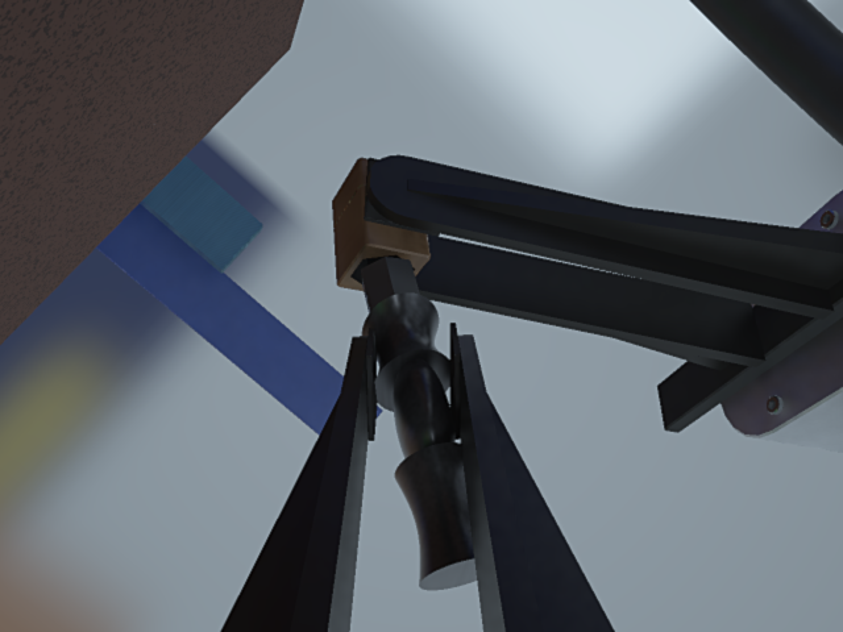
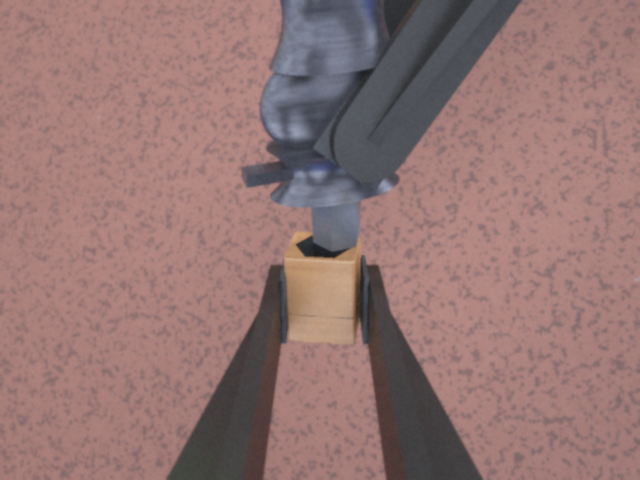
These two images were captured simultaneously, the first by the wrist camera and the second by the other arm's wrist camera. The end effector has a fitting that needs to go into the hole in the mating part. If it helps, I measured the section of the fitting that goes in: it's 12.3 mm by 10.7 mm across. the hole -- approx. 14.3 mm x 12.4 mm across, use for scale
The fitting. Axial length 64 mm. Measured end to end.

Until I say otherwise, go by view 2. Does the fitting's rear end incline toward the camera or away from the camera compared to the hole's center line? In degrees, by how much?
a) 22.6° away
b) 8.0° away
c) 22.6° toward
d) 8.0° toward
d
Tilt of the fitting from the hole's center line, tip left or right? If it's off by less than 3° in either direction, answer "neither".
neither
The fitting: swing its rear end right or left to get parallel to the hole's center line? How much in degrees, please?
right, 0.3°
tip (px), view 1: (385, 271)
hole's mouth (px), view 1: (382, 272)
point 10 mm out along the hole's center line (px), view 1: (386, 312)
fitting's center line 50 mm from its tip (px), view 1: (442, 499)
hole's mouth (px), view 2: (323, 245)
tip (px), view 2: (336, 238)
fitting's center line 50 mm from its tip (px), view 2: (333, 29)
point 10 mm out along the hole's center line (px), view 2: (322, 208)
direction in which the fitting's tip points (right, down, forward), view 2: [0.02, 0.82, 0.57]
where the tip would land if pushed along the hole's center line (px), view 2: (336, 244)
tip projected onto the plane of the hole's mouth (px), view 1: (385, 264)
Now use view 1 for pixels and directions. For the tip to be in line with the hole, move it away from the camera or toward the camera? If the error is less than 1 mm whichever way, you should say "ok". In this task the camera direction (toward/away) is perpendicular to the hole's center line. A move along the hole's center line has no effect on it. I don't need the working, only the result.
away
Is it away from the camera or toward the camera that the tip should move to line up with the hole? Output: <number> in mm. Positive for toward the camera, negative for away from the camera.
-3.3
